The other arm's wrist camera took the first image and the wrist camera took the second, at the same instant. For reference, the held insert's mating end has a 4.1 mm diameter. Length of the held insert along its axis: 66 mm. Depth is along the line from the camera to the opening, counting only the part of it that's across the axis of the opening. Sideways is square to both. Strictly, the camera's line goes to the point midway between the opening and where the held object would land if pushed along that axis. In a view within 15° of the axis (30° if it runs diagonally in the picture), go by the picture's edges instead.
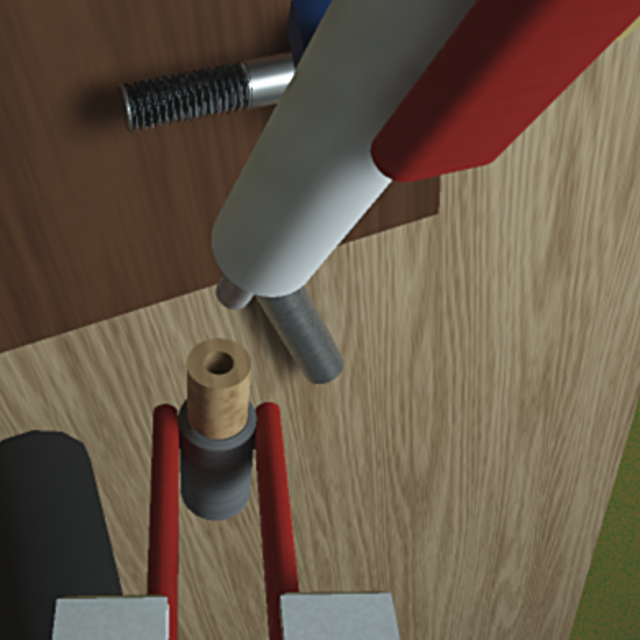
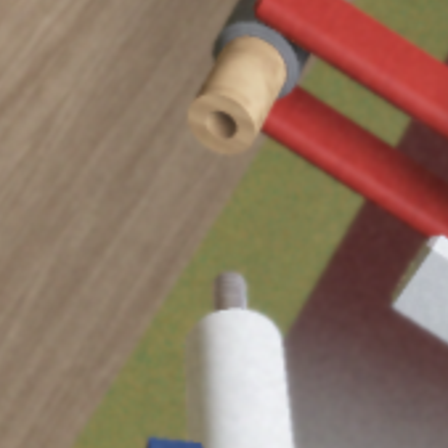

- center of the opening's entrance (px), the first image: x=218, y=362
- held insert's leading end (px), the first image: x=232, y=294
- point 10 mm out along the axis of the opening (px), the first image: x=220, y=316
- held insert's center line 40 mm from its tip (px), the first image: x=387, y=63
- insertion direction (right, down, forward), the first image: [0.00, 0.60, 0.80]
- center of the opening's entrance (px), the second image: x=221, y=124
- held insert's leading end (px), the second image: x=228, y=284
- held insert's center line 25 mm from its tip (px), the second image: x=238, y=425
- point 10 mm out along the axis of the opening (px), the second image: x=195, y=173
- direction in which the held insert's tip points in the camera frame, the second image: [-0.04, -0.74, 0.67]
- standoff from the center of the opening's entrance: 24.9 mm
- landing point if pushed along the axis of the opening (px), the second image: x=290, y=156
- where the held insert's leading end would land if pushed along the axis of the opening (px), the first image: x=226, y=418
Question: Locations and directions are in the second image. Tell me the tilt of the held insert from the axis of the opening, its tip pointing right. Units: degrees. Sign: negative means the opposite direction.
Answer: -18
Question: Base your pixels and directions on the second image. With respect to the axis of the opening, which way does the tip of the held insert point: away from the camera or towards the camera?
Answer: away
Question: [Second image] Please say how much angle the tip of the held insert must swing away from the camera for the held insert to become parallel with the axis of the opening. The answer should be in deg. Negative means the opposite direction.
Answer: -15
